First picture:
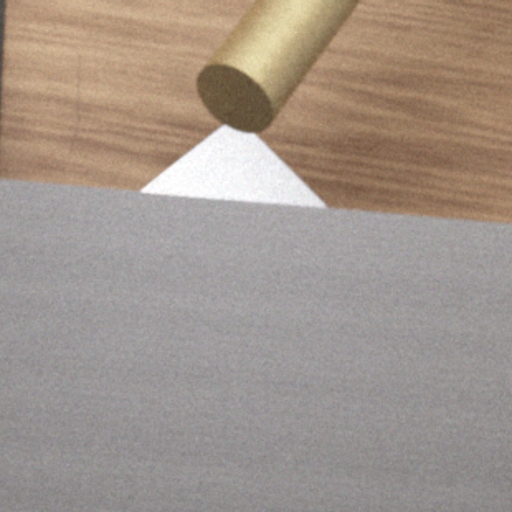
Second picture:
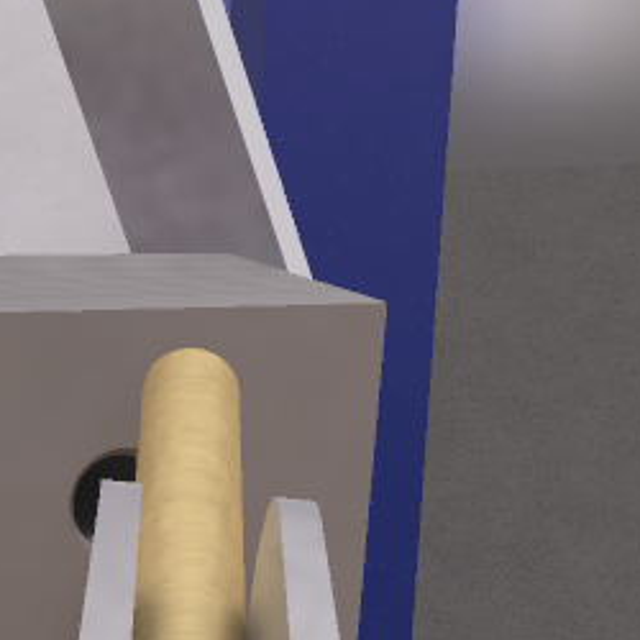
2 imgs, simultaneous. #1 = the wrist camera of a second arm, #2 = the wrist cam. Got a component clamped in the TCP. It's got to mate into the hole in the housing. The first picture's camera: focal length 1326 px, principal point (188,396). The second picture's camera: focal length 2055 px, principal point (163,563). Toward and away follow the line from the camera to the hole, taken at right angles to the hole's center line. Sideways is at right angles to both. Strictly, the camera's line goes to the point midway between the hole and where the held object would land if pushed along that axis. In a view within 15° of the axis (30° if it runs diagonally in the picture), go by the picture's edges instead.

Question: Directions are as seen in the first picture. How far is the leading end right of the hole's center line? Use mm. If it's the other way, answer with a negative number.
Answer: 0.5
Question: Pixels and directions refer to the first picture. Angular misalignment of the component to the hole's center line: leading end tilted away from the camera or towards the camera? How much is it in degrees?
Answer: 14° towards
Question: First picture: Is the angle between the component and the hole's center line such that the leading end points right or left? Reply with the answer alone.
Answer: left
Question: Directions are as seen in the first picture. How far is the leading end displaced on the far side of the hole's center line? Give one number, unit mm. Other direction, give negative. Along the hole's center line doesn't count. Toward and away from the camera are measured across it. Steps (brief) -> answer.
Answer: The first picture: leading end at (234,99), hole at (215,273)
The second picture: leading end at (190,393), hole at (120,503)
Let g be the gap along the axis, d the offset away from the first picture's camera, and s the offset to the right in the first picture
s ≈ 0.5 mm
In the first picture it looks 13.6 mm out along the axis: 0.93 g - 0.36 d = 13.6
In the second picture it looks -9.3 mm across the axis (down is positive): 0.88 d + 0.47 s = -9.3
Solving: g = 10.4 mm, d = -10.8 mm
Answer: -10.8
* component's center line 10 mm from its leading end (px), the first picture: (294,20)
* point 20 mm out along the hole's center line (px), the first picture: (230,61)
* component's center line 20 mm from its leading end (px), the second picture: (187,519)
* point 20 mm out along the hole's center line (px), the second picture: (246,576)
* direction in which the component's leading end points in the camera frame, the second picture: [0.02, -0.47, 0.88]
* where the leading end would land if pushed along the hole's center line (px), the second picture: (127,364)
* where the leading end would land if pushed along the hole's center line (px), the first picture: (225,222)
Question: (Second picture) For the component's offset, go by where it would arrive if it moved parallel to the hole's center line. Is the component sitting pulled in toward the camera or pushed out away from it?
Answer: Pulled in toward the camera, 5.0 mm.
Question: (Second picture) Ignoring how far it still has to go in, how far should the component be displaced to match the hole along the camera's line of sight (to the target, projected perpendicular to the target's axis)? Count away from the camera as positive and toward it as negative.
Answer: +5.0 mm
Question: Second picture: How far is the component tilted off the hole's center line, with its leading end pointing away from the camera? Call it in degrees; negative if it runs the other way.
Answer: 19
